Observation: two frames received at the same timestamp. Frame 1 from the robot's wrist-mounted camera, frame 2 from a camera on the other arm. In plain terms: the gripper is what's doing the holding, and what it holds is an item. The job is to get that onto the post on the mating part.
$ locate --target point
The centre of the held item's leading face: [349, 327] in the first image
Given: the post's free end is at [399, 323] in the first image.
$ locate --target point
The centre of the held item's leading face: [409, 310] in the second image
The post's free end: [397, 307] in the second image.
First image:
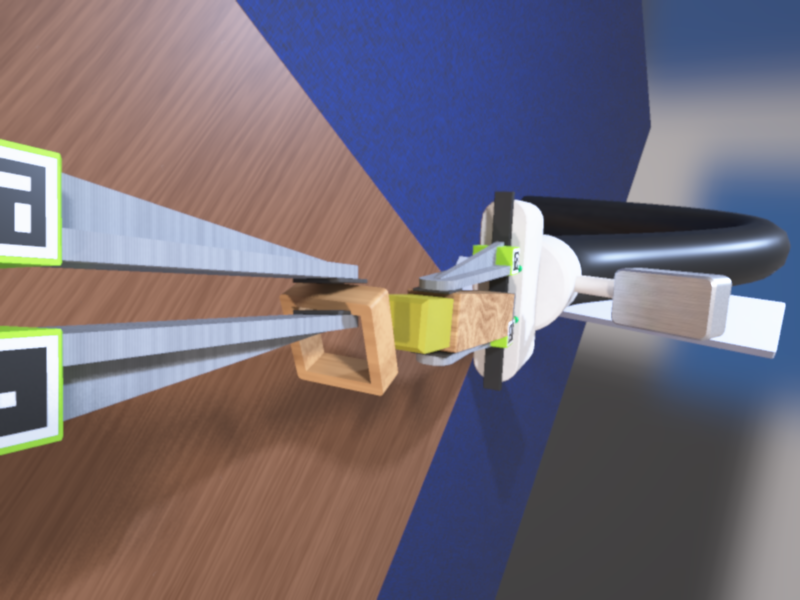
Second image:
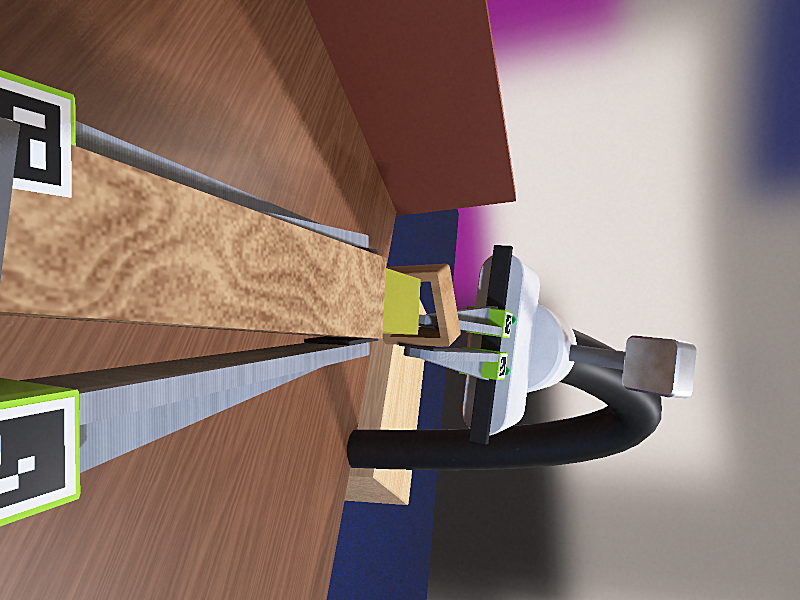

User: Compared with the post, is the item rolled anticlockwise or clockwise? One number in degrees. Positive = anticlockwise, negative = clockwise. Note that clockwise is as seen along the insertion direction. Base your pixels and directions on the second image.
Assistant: -1

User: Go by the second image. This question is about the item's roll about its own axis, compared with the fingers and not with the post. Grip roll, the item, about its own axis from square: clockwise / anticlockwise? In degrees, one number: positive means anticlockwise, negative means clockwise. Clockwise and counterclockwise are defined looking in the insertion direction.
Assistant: -7

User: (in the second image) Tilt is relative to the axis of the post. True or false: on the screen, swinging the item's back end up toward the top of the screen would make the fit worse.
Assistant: True

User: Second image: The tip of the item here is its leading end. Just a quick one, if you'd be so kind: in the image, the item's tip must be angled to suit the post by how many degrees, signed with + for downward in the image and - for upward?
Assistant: -26°

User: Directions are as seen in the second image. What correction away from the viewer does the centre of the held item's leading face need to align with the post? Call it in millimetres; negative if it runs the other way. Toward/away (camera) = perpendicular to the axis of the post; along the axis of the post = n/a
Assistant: -7.8

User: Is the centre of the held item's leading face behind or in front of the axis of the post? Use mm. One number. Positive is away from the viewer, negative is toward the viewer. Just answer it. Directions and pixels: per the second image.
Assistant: 7.8
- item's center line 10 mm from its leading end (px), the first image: [334, 341]
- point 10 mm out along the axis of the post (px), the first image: [388, 325]
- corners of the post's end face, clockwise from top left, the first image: [382, 299], [421, 304], [418, 348], [379, 342]
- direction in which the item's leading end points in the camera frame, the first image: [0.40, -0.45, 0.80]
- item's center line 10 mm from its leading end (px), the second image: [419, 302]
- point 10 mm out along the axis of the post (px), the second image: [409, 309]
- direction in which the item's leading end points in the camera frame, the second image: [-0.47, 0.34, -0.81]
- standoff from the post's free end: 24.9 mm
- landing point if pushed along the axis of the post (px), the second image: [380, 305]
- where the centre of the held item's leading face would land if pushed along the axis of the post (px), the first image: [382, 323]

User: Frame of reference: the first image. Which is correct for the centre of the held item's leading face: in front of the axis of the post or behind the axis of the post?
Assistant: behind

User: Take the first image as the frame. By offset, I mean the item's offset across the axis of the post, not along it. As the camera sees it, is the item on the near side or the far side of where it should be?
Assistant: the far side
